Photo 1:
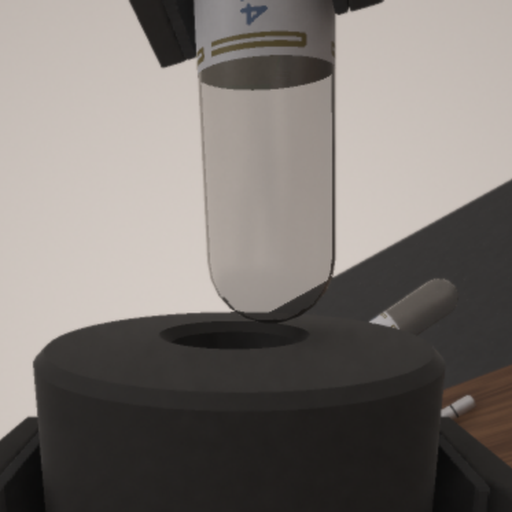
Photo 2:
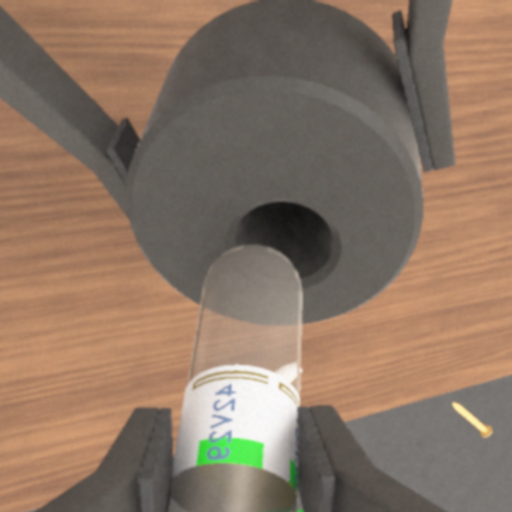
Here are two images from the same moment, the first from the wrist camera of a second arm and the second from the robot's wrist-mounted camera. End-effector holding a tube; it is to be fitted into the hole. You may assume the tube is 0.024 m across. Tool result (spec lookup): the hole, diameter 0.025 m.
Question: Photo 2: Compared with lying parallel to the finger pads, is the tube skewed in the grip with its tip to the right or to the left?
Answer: Right

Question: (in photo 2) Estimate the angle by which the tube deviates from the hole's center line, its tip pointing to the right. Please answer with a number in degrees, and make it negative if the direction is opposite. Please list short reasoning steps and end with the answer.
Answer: Tip at (255, 262)
50 mm back along its center line: (239, 427)
If it were straight, that would be at (228, 426)
The difference has a component of 10.9 px to the right
At about 4.93 px/mm, that's 10.9 / 4.93 = 2.2 mm
Its back end leans asin(2.2 / 50) = 3° that way, so its tip points to the left
=> -3

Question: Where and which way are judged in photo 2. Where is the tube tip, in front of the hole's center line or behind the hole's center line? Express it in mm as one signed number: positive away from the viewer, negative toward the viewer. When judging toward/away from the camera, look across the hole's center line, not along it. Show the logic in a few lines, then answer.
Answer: Photo 2: tip at (255, 262), hole at (282, 248)
Photo 1: tip at (272, 321), hole at (234, 333)
Let g be the gap along the axis, d the offset away from photo 2's camera, and s the offset to the right in photo 2
s ≈ -6.3 mm
In photo 2 it looks 4.2 mm out along the axis: 0.64 g + 0.77 d + 0.02 s = 4.2
In photo 1 it looks 2.3 mm out along the axis: 0.98 g + 0.16 d + 0.09 s = 2.3
Solving: g = 2.3 mm, d = 3.7 mm
=> 3.7

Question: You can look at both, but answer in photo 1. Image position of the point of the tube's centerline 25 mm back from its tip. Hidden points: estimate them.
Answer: (269, 185)

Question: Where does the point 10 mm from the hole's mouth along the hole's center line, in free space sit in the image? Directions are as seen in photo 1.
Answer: (234, 281)

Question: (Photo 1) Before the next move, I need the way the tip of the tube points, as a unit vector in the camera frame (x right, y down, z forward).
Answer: [0.04, 0.97, 0.23]

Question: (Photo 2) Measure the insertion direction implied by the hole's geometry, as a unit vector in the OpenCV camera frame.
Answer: [0.12, -0.78, 0.61]

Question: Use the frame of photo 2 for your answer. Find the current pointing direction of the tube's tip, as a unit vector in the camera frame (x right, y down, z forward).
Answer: [0.08, -0.79, 0.61]

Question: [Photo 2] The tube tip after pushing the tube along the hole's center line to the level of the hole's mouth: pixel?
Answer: (256, 256)

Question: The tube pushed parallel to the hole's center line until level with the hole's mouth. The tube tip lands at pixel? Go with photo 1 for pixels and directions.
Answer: (272, 332)

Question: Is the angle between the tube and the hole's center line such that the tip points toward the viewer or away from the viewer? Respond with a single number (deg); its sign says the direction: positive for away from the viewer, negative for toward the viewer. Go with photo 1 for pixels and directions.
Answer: -1

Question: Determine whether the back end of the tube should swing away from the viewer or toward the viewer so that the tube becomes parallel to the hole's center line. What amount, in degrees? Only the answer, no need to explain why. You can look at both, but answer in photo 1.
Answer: Toward, 1°
